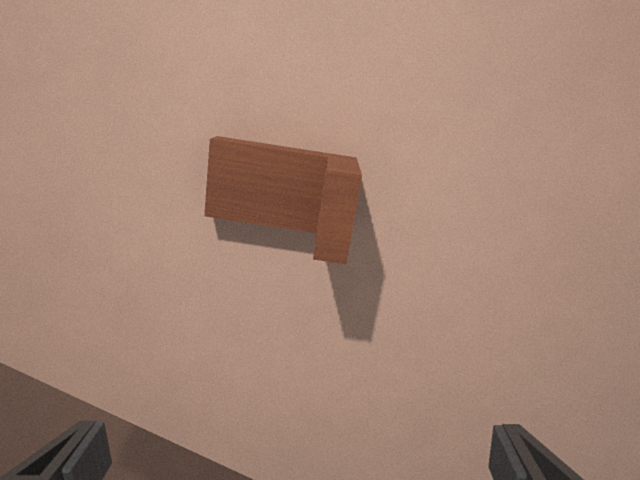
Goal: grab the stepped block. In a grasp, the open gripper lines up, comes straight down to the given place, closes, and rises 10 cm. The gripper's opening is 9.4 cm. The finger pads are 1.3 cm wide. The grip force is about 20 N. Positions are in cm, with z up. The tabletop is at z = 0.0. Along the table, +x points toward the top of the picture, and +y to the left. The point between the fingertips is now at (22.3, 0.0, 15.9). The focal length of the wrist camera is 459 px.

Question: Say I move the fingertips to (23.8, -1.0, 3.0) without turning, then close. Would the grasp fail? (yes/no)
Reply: no

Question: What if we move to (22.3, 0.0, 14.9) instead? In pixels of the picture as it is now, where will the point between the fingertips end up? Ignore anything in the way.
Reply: (299, 415)

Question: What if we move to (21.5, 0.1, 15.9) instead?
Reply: (293, 471)

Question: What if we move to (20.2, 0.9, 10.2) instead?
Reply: (284, 378)

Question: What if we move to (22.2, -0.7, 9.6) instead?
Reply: (327, 324)
